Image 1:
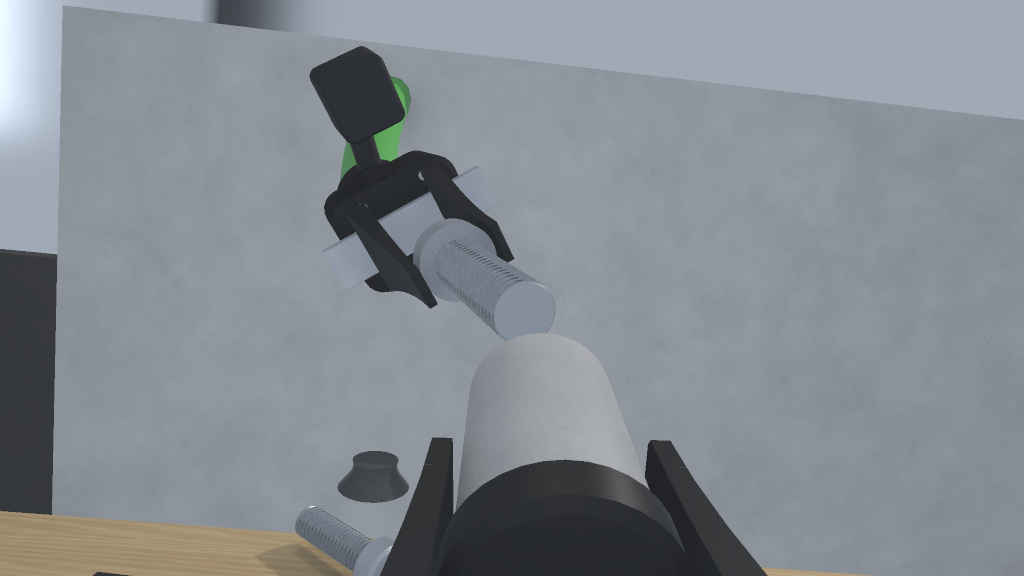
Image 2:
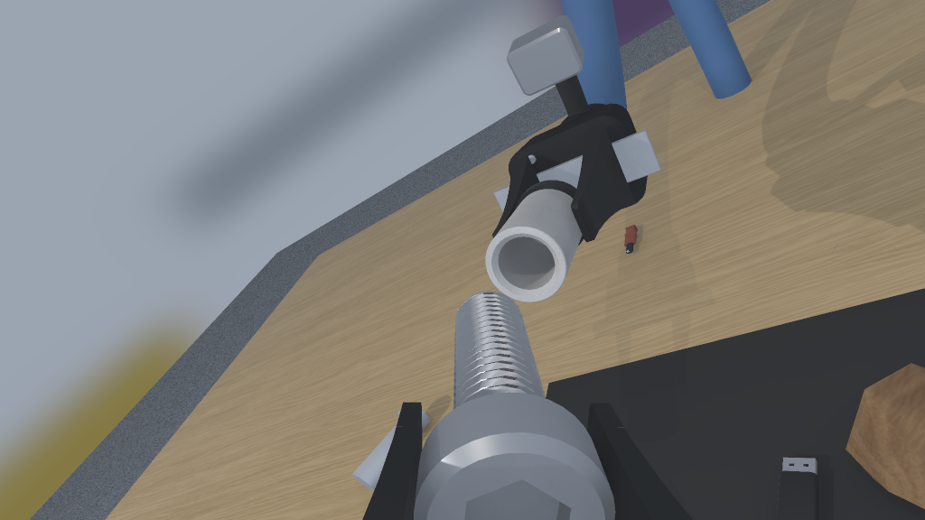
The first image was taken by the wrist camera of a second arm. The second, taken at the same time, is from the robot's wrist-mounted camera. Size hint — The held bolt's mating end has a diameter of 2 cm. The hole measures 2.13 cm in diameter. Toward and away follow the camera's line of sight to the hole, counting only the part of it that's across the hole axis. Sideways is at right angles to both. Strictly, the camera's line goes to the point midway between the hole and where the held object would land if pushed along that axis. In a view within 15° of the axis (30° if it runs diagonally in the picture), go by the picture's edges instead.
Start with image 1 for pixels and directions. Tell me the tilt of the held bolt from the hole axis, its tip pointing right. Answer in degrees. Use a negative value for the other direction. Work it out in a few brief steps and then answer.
Tip at (526, 314)
50 mm back along its center line: (472, 273)
If it were straight, that would be at (521, 268)
The difference has a component of 49.0 px left
At about 2.75 px/mm, that's 49.0 / 2.75 = 17.8 mm
Its rear end leans asin(17.8 / 50) = 21° that way, so its tip points right
So: +21
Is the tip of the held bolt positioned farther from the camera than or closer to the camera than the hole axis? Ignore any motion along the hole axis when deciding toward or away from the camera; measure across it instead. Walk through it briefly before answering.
Image 1: tip at (526, 314), hole at (539, 398)
Image 2: tip at (488, 321), hole at (524, 265)
Let g be the gap along the axis, d the offset away from image 1's camera, and s the offset to the right in image 1
s ≈ -1.0 mm
In image 1 it looks 23.9 mm out along the axis: 0.47 g - 0.88 d - 0.01 s = 23.9
In image 2 it looks 19.2 mm out along the axis: 0.46 g + 0.64 d + 0.61 s = 19.2
Solving: g = 46.4 mm, d = -2.4 mm
So: closer
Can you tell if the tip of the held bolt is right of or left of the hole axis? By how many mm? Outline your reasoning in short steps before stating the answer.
Tip at (526, 314), hole at (539, 398)
Gap along the axis ≈ 46.3 mm
Pushed straight in, it lands at (533, 387)
Its miss has a component of 4.5 px left
Scale that way ≈ 4.67 px/mm
Offset = 4.5 / 4.67 = 1.0 mm
So: left, 1.0 mm
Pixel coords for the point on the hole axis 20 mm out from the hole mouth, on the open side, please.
(535, 359)
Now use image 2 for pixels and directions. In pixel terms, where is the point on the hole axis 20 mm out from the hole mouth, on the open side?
(511, 290)
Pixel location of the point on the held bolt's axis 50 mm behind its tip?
(501, 419)
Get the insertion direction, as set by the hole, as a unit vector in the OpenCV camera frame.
[0.33, -0.40, 0.86]
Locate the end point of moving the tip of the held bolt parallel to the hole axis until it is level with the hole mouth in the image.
(525, 258)
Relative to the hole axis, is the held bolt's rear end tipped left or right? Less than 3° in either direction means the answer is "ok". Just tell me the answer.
right
